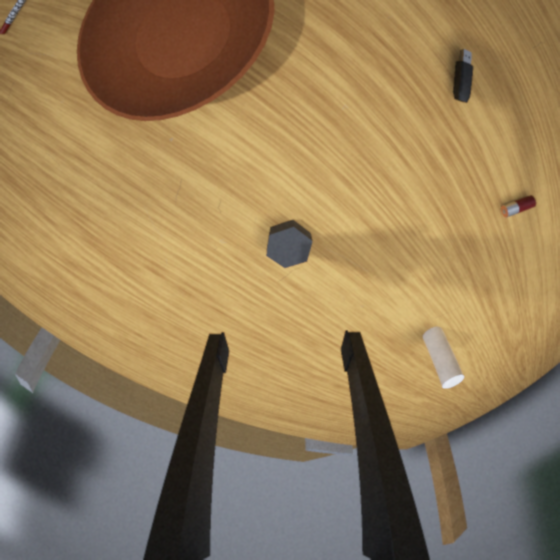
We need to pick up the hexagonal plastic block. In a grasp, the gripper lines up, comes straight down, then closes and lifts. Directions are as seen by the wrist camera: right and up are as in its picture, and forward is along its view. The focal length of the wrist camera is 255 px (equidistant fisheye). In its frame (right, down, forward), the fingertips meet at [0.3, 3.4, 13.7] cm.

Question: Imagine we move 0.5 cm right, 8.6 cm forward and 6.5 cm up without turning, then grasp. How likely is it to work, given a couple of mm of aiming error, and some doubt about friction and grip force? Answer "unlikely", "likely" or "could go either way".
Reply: likely
